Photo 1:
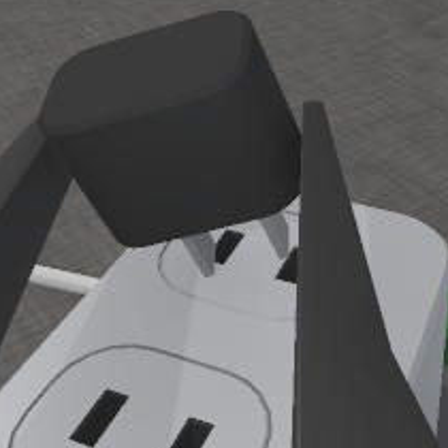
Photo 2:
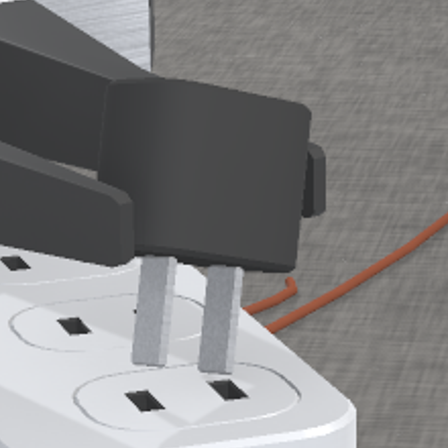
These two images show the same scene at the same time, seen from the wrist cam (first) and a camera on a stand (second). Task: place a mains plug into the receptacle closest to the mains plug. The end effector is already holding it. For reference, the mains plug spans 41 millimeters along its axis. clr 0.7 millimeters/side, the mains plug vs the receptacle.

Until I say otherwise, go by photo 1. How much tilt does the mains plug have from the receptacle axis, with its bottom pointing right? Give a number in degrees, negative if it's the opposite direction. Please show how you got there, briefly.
Bottom at [248, 253]
30 mm back along its center line: [174, 121]
If it were straight, that would be at [242, 89]
The difference has a component of 68.1 px left
At about 6.97 px/mm, that's 68.1 / 6.97 = 9.8 mm
Its tail end leans asin(9.8 / 30) = 19° that way, so its bottom points right
Answer: 19
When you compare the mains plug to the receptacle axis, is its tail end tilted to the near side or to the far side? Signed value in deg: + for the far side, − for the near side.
-10
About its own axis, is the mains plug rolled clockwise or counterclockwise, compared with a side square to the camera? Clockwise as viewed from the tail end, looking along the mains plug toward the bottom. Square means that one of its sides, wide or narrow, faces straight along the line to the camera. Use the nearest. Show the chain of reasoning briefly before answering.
Across its bottom, its midline runs from [207, 263] to [289, 243]
Square to the camera, that would run from [209, 277] to [285, 230]
So it's rolled about 25° clockwise
Answer: clockwise
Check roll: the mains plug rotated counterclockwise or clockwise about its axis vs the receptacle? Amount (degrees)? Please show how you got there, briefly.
Across its bottom, its midline runs from [207, 263] to [289, 243]
Matched to the receptacle, that would run from [211, 250] to [287, 256]
So it's rolled about 21° counterclockwise
Answer: 21° counterclockwise
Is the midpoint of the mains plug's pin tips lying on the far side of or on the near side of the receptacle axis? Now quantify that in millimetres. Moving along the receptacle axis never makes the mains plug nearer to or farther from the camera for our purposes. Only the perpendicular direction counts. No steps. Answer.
2.7 mm to the near side
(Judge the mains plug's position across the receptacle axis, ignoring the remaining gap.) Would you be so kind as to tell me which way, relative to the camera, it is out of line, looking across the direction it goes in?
Toward the camera
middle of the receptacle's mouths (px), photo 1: [259, 255]
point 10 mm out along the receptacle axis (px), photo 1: [258, 205]
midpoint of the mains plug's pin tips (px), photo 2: [181, 369]
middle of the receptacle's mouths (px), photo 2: [186, 395]
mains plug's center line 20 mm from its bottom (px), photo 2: [196, 233]
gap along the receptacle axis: 2.8 mm
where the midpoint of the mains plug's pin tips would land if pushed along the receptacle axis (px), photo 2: [182, 387]
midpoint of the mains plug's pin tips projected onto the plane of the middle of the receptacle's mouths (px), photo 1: [248, 266]
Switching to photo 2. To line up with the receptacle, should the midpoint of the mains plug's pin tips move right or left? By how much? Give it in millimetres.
0.5 mm right
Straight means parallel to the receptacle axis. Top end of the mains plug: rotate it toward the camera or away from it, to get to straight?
Toward
